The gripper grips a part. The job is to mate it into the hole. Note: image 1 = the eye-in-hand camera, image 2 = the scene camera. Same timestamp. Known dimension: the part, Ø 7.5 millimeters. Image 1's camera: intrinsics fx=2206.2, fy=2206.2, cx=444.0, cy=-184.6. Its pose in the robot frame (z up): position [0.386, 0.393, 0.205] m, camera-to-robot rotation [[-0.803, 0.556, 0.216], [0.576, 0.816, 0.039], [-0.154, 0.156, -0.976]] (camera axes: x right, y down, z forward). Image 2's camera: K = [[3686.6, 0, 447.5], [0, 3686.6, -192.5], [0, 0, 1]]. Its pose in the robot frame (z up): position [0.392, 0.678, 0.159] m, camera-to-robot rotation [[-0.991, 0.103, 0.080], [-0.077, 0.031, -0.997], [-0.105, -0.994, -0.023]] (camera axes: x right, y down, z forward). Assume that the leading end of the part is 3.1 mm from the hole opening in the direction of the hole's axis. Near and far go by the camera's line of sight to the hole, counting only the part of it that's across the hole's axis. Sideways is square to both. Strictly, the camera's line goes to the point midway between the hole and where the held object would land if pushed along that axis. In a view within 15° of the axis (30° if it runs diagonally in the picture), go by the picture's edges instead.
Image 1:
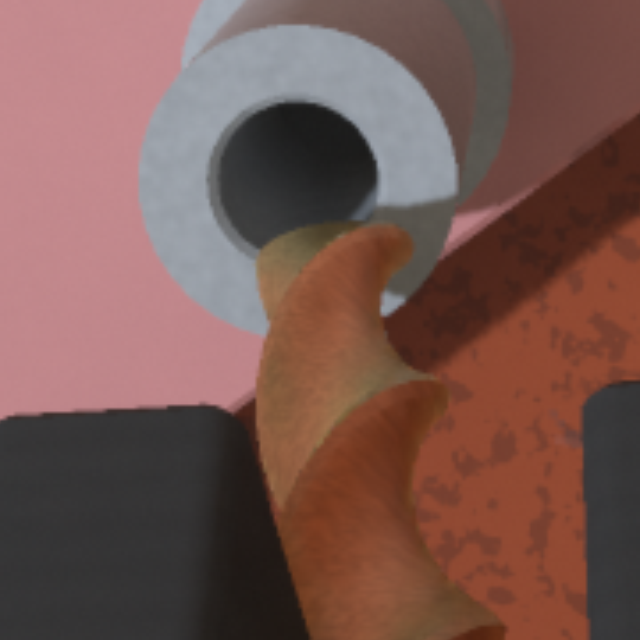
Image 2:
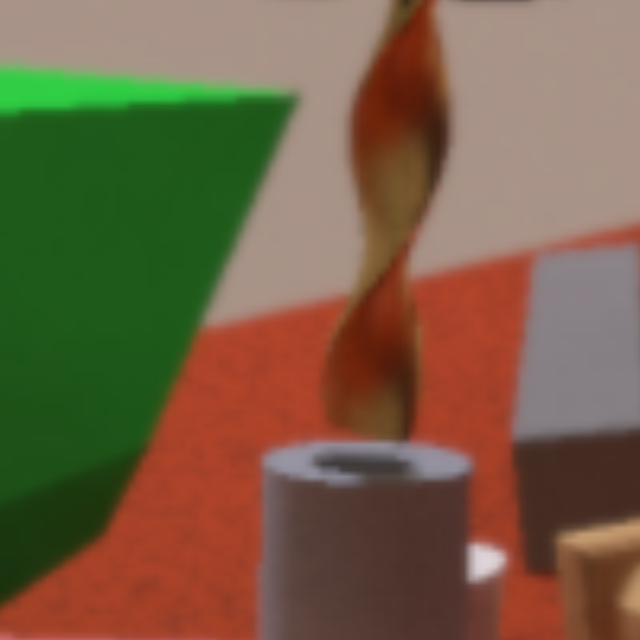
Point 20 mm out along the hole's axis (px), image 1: (235, 308)
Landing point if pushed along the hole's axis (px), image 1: (341, 238)

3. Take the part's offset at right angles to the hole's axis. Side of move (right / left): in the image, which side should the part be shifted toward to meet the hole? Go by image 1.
Left

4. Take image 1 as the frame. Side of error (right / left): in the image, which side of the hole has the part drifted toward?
Right
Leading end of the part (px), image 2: (366, 429)
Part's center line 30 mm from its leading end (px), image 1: (368, 534)
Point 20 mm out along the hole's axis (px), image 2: (373, 192)

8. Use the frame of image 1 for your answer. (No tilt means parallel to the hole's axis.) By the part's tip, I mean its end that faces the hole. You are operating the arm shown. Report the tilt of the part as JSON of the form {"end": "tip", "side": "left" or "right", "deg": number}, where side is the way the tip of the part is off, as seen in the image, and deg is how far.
{"end": "tip", "side": "left", "deg": 8}
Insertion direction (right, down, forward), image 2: [-0.02, 1.00, 0.03]

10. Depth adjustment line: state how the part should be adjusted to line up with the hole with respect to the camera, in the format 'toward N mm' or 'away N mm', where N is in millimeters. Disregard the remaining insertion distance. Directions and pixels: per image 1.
toward 1.6 mm
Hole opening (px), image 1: (297, 183)
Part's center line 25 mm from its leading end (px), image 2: (403, 96)
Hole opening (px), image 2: (367, 461)
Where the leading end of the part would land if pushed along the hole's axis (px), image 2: (365, 471)
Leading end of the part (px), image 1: (334, 256)

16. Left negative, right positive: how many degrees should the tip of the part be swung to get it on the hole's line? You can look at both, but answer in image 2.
5°
